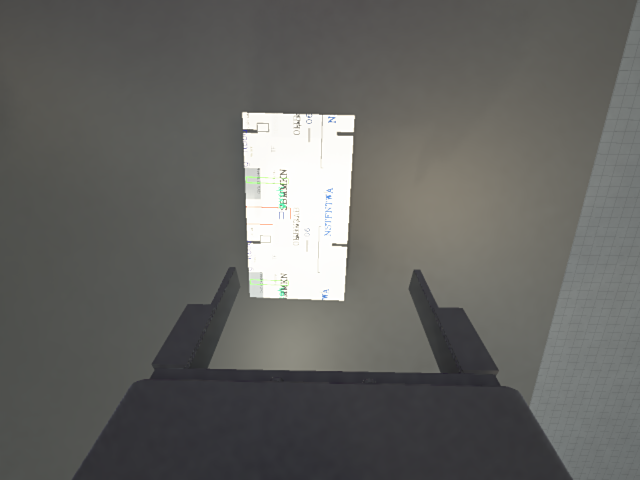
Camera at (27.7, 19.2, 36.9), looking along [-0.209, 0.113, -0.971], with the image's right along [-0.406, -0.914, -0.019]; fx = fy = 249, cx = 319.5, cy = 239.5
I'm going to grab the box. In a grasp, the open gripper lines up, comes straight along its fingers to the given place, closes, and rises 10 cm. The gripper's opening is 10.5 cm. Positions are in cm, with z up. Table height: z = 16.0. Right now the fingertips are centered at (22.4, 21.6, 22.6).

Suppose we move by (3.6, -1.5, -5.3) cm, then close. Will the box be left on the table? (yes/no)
yes
